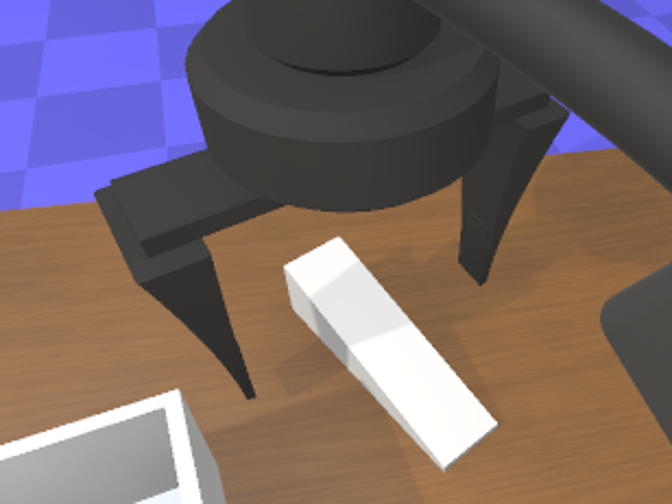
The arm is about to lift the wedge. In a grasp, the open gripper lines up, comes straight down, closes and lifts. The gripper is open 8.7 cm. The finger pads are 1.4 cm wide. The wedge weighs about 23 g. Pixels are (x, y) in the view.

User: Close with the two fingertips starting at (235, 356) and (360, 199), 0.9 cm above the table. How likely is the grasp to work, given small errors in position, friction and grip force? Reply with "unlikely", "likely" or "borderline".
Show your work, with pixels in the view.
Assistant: Way in: clear.
The fingers overlap it by 1.5 cm from their tips.
They meet a corner or a slope.
That's too steep for friction to hold.
Answer: unlikely
